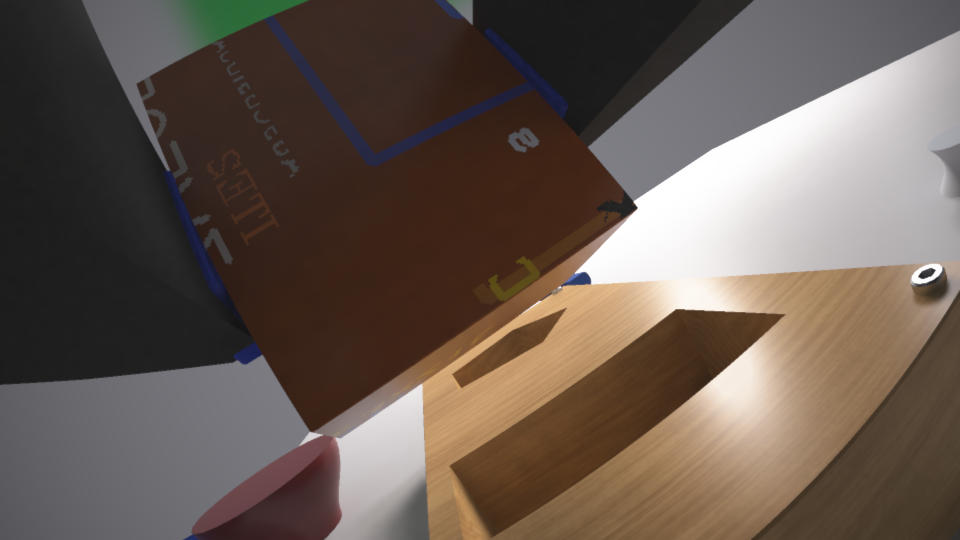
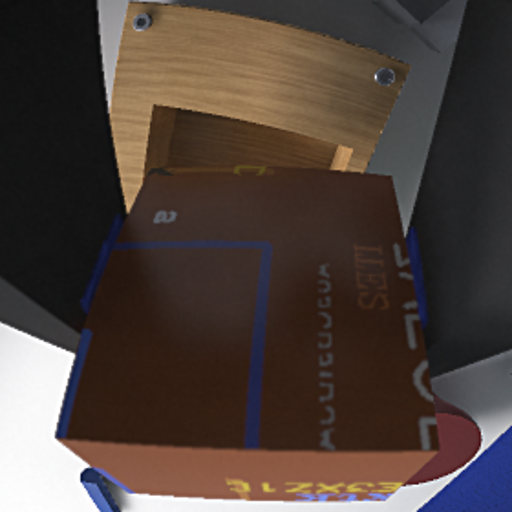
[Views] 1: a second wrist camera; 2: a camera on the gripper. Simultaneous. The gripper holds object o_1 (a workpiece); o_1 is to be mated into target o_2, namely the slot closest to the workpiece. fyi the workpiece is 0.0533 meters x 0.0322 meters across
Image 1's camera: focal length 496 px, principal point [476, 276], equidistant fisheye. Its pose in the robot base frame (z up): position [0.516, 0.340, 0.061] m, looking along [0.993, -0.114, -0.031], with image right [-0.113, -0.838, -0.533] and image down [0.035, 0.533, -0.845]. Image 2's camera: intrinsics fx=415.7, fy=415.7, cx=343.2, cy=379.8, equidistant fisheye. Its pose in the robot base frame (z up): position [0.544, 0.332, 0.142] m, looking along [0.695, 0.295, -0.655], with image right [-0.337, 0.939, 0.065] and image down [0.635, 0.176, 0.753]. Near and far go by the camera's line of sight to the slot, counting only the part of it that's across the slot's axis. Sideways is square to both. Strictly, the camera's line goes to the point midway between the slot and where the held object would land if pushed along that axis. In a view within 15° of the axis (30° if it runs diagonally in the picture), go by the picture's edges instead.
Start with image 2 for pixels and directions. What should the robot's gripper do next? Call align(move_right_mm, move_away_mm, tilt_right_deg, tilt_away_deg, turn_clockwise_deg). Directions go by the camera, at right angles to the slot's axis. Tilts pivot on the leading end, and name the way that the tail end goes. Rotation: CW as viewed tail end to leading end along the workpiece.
align(-10.8, -0.3, -3, -13, 13)
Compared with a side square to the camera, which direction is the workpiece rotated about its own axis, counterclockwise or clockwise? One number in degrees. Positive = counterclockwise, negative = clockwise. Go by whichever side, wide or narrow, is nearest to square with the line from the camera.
+5.2
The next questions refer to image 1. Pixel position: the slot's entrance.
[600, 405]
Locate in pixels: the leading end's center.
[475, 337]
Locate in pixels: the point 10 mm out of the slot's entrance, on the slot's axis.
[569, 355]
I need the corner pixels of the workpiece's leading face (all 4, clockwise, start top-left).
[311, 433], [639, 208], [567, 281], [339, 439]
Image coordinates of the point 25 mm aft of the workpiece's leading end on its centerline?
[385, 212]
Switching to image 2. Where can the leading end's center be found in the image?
[268, 221]
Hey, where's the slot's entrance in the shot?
[238, 178]
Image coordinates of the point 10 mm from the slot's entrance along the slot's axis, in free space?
[232, 192]
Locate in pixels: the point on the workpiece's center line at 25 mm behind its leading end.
[259, 300]
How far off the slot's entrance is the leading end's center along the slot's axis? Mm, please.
20.6 mm
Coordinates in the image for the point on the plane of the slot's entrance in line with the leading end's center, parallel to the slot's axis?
[274, 189]
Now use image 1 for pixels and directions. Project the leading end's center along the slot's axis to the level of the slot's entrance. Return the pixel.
[544, 442]
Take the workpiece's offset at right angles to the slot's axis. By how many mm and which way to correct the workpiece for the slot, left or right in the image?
10.8 mm right
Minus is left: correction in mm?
10.8 mm
